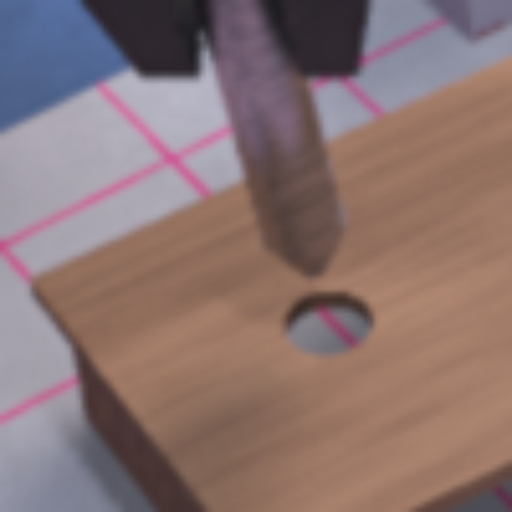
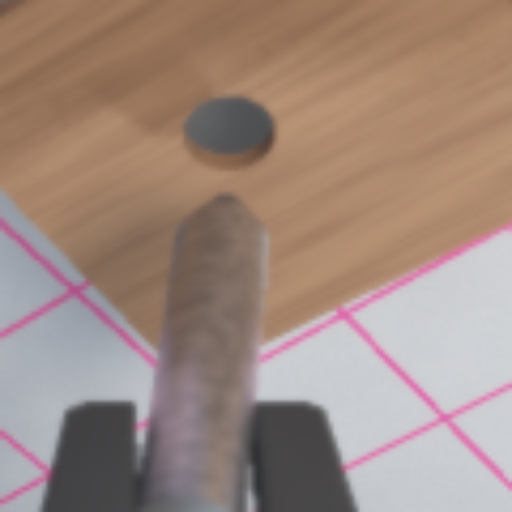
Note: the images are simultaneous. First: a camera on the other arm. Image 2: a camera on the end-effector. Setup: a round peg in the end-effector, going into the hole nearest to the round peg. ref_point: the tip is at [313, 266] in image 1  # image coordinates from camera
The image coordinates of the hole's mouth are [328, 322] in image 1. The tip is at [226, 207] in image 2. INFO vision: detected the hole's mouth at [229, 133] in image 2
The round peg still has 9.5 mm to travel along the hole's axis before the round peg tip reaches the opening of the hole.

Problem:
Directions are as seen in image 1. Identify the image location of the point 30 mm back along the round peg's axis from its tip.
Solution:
[251, 36]
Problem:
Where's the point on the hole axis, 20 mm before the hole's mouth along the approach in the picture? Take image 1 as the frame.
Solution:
[312, 179]
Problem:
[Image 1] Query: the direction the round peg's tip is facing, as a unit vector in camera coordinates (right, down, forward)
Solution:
[0.25, 0.74, 0.63]
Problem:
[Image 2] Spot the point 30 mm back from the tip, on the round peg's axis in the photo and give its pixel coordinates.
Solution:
[199, 438]
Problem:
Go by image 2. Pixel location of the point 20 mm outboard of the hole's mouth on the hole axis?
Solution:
[238, 271]
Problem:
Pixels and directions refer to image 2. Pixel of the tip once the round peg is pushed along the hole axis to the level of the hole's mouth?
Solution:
[222, 145]
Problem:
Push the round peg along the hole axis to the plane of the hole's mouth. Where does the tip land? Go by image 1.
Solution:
[321, 332]
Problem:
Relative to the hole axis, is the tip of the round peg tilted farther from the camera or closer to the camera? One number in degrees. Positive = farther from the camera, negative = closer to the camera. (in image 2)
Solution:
2
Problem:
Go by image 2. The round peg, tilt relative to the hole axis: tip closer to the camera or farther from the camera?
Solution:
farther
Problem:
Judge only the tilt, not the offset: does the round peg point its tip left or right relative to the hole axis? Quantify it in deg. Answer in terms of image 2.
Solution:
right, 6°
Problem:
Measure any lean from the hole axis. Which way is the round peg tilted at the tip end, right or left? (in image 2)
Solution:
Right
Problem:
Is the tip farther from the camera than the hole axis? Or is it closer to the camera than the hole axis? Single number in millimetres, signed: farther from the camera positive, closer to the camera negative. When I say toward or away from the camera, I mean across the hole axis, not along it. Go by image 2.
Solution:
1
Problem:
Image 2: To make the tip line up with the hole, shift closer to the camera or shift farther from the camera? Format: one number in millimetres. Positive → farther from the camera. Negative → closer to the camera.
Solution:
-1
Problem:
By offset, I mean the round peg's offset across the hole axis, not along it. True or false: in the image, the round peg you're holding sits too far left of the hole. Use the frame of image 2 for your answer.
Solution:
True
